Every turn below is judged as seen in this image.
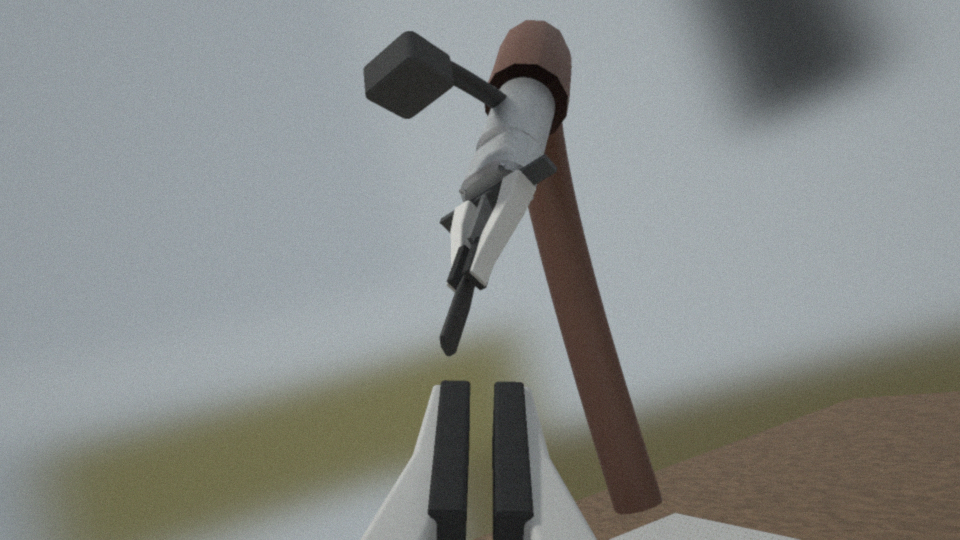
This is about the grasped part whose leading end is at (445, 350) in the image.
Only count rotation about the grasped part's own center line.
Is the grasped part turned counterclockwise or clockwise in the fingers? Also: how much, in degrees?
22° clockwise
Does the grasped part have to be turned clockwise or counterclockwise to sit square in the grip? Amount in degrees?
22° counterclockwise
